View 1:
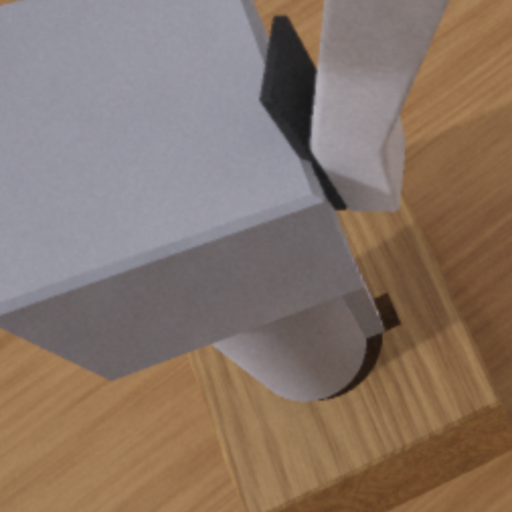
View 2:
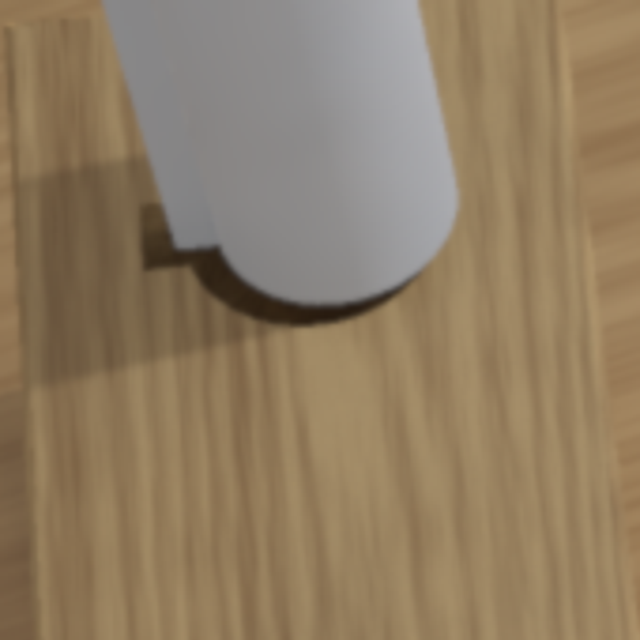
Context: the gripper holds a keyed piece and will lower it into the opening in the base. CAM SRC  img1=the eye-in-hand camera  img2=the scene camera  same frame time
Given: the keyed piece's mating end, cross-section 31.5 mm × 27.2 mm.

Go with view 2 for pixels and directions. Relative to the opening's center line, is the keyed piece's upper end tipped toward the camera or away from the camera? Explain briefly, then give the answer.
Lower end at (336, 208)
30 mm back along its center line: (289, 21)
If it were straight, that would be at (306, 34)
The difference has a component of 15.7 px away from the camera
At about 7.49 px/mm, that's 15.7 / 7.49 = 2.1 mm
Its upper end leans asin(2.1 / 30) = 4° that way, so its lower end points toward the camera
Answer: away

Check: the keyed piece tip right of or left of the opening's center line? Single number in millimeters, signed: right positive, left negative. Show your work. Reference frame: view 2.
Lower end at (336, 208), opening at (310, 219)
Gap along the axis ≈ 1.4 mm
Pushed straight in, it lands at (337, 215)
Its miss has a component of 27.4 px right
Scale that way ≈ 9.0 px/mm
Offset = 27.4 / 9.0 = 3.0 mm
Answer: 3.0

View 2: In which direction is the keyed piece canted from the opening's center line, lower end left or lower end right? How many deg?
right, 3°

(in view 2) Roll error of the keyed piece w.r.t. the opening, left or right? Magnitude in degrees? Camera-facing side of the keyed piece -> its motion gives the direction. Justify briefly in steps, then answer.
Across its lower end, its midline runs from (196, 222) to (476, 193)
Matched to the opening, that would run from (196, 228) to (476, 187)
So it's rolled about 3° left
Answer: left, 3°
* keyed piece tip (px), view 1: (309, 345)
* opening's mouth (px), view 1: (322, 341)
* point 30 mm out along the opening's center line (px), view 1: (287, 304)
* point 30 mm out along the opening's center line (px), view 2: (279, 46)
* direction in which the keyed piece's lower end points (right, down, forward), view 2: [0.09, 0.51, 0.85]
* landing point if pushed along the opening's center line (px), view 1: (310, 346)

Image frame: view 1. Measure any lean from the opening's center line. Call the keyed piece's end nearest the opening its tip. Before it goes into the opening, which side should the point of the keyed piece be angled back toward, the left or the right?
It should be angled back toward the right.
